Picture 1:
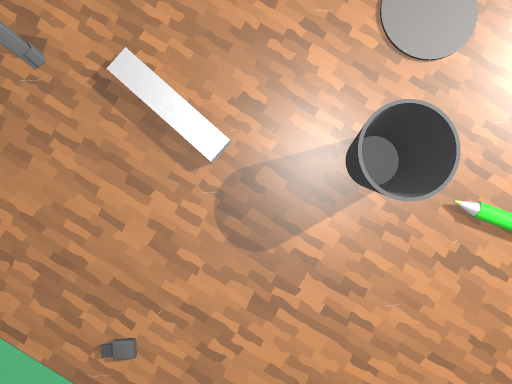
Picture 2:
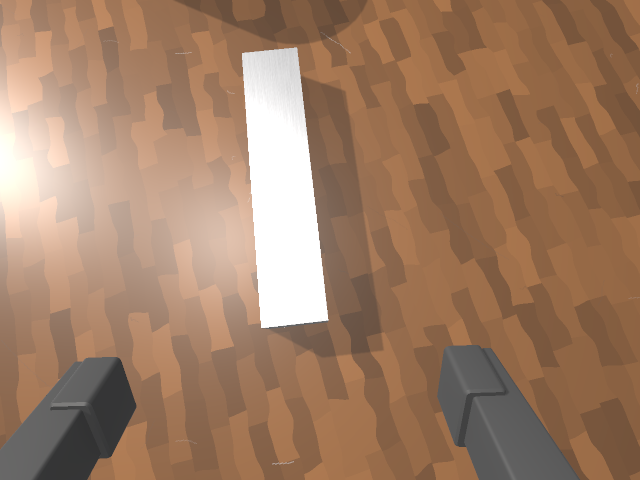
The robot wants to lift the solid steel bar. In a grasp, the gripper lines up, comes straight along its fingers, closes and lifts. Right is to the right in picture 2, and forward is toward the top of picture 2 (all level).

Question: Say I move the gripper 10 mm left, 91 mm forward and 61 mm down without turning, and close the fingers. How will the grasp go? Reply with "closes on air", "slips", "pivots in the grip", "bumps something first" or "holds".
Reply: holds

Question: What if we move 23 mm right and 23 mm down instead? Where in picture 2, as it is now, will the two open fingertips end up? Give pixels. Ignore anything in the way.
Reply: (240, 373) and (491, 365)
